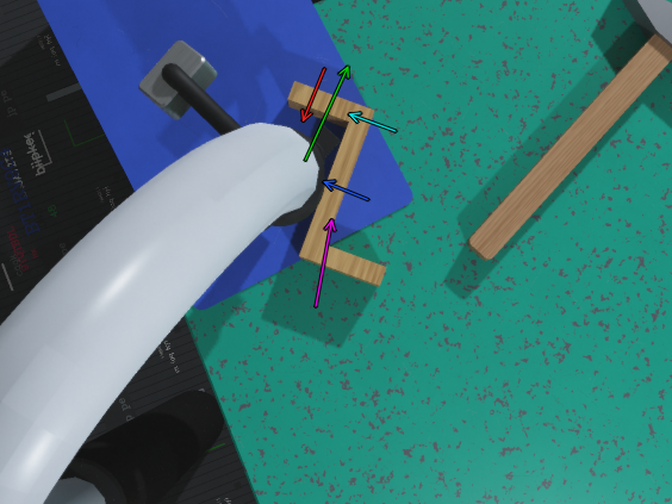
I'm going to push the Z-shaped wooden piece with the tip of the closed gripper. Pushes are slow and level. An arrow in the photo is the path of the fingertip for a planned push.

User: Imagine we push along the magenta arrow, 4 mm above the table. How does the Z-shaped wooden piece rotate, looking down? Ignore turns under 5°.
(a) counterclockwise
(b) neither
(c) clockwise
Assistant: b
